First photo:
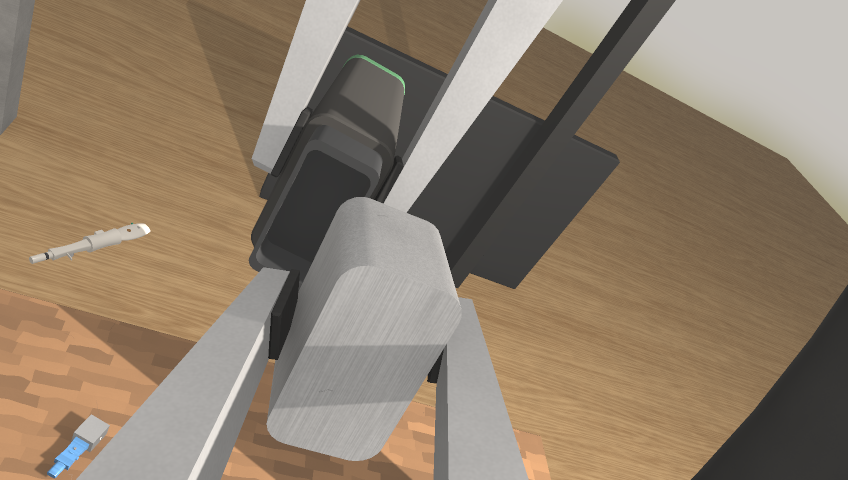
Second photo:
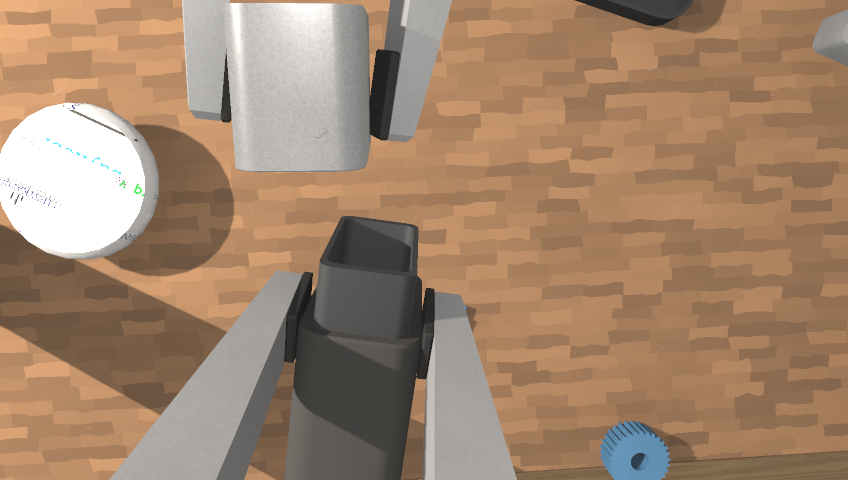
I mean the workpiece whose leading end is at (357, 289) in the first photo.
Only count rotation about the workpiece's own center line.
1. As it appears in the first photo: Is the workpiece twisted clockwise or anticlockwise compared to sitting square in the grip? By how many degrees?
clockwise, 18°

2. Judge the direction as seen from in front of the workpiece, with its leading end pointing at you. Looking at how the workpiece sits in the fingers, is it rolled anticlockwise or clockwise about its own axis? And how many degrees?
anticlockwise, 18°

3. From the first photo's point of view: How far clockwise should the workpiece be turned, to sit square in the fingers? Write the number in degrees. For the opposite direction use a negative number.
-18

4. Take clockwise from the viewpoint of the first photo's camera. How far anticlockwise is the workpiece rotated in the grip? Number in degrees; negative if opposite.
-18
